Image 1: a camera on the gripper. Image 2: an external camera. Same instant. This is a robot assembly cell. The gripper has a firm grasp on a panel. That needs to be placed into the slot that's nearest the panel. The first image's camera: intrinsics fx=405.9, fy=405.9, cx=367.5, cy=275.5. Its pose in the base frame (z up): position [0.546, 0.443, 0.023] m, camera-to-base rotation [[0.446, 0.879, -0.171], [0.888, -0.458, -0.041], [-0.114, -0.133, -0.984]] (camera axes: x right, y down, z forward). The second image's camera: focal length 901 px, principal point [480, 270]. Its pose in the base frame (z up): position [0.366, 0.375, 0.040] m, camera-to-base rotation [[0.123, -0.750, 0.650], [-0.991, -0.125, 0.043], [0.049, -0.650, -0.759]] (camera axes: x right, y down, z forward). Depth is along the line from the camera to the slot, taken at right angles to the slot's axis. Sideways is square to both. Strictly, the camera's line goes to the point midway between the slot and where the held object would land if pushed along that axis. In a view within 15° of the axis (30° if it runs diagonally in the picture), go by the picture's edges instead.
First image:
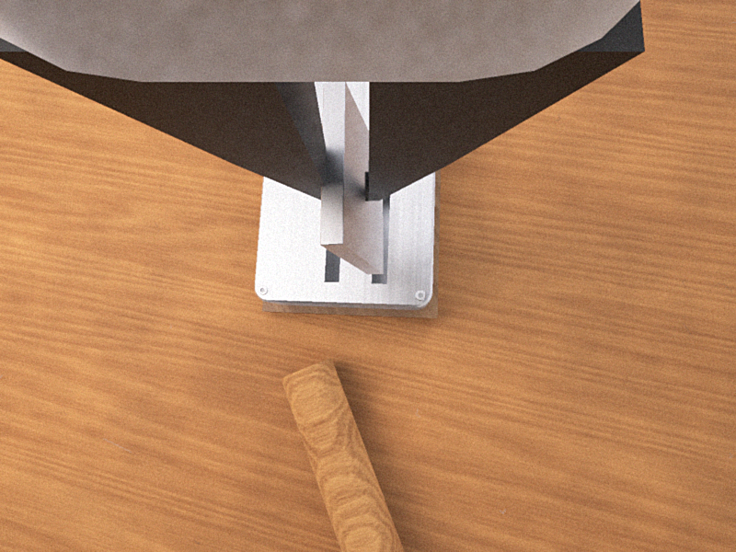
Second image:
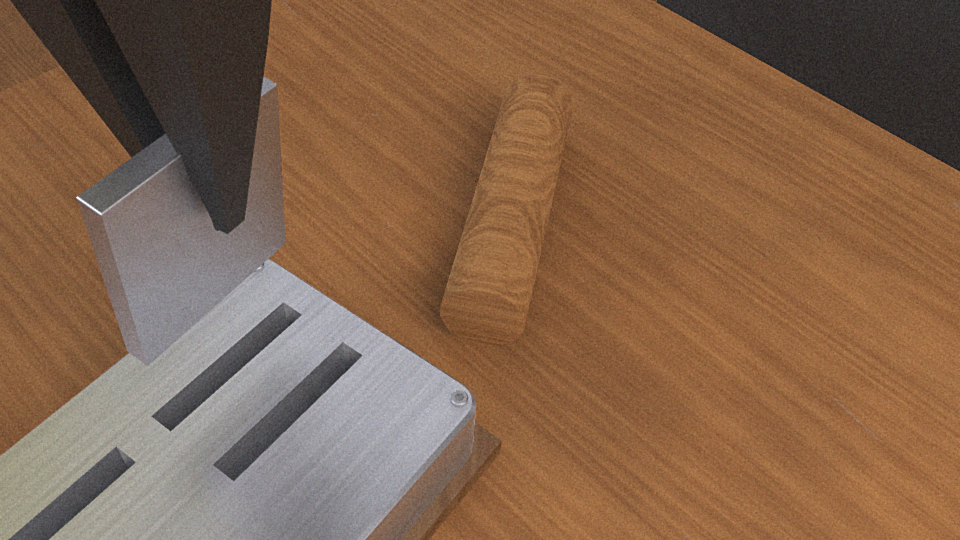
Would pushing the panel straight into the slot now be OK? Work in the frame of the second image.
Not yet. Tilt the panel's back end 3 degrees left and 6 degrees away from the camera, pivoting on its leading end. Twist it 3 degrees clockwise, as seen from its back end. Then guide it straight in.
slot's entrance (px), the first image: [381, 233]
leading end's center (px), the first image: [375, 216]
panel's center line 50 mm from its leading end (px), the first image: [338, 168]
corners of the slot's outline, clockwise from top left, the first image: [375, 185], [390, 185], [386, 284], [371, 283]
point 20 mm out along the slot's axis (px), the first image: [377, 223]
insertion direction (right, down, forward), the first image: [0.11, 0.13, 0.98]
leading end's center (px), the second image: [210, 294]
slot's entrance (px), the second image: [230, 363]
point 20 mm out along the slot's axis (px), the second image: [217, 318]
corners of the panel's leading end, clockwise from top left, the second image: [127, 351], [266, 231], [285, 243], [147, 366]
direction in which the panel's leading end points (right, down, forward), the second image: [-0.14, 0.59, 0.80]
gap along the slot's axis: 29.7 mm
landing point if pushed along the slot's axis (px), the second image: [230, 363]
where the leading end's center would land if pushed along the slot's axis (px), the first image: [381, 233]
